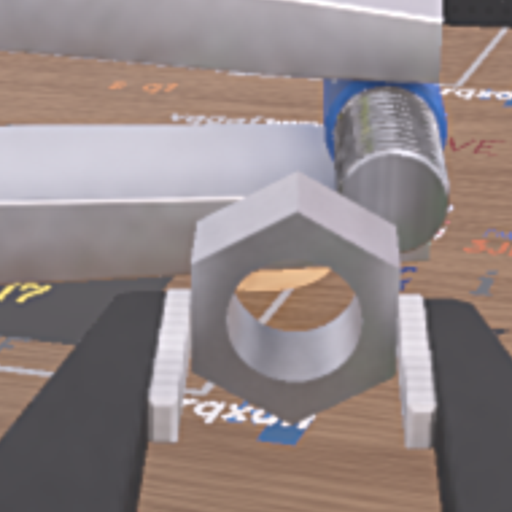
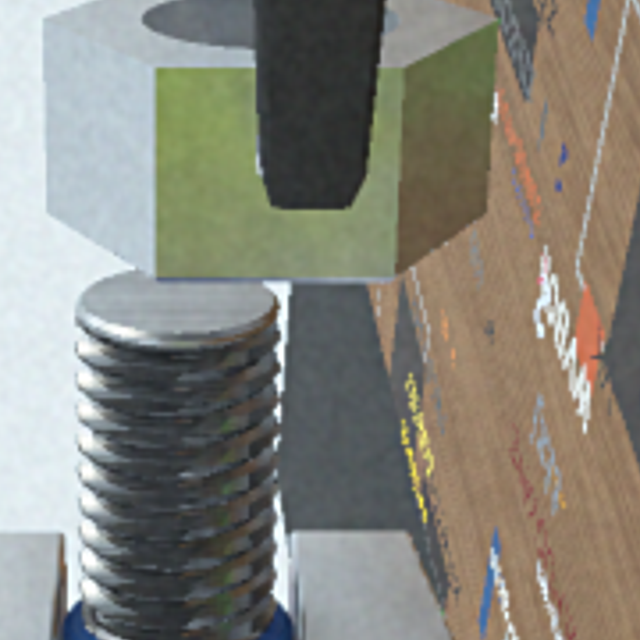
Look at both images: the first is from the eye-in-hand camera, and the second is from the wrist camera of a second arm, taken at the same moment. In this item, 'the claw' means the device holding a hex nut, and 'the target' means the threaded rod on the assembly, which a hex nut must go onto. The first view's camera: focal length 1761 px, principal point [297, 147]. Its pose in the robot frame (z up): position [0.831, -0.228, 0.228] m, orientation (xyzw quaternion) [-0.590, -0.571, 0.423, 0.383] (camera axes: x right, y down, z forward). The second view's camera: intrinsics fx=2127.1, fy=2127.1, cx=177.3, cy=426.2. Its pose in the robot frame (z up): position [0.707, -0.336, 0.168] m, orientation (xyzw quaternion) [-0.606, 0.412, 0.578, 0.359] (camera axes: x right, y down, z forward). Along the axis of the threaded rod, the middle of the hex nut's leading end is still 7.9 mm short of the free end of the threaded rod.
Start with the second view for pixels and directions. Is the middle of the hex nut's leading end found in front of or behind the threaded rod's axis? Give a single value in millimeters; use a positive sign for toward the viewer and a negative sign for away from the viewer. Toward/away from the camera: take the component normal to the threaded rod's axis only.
9.7

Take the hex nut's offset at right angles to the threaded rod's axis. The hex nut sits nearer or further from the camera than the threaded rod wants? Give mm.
Nearer, 9.7 mm.

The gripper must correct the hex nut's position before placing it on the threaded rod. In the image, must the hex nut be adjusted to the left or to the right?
To the left

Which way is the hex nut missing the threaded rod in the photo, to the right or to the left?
It's missing it to the right.
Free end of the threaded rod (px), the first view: [393, 203]
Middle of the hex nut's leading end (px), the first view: [295, 274]
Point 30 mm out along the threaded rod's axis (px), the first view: [408, 339]
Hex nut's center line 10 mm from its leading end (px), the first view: [294, 320]
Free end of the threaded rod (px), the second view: [177, 298]
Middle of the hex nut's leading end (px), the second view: [266, 218]
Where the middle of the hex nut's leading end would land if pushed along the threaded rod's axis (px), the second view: [264, 363]
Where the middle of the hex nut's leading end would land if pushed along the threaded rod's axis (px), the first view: [296, 241]
